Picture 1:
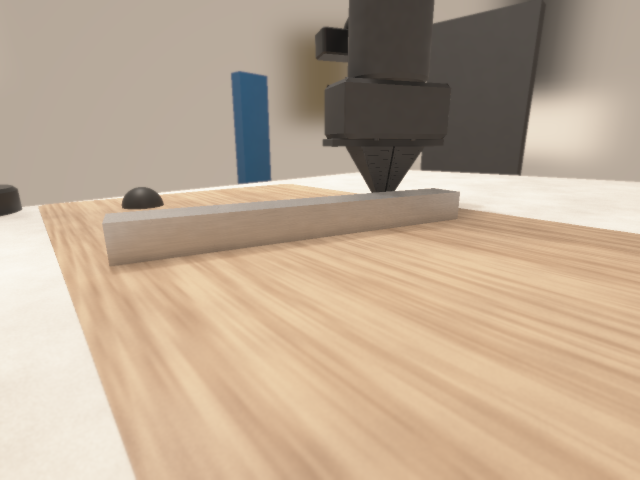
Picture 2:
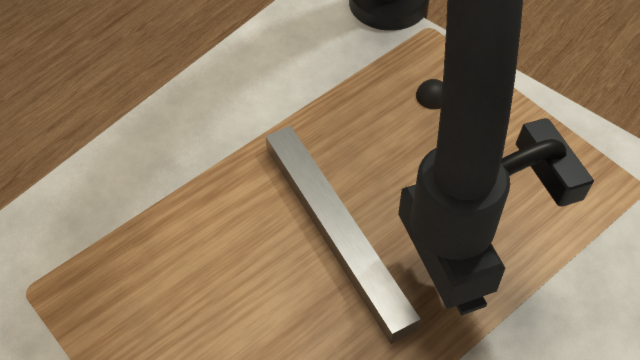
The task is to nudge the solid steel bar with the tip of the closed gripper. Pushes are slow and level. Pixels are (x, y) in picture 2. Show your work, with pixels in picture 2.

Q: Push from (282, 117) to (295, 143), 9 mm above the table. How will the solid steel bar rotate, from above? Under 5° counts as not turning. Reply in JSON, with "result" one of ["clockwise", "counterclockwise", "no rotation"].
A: Center of mass: (336, 226)
The line of the push goes through the center of mass.
That leaves almost no lever to turn it.
Answer: {"result": "no rotation"}
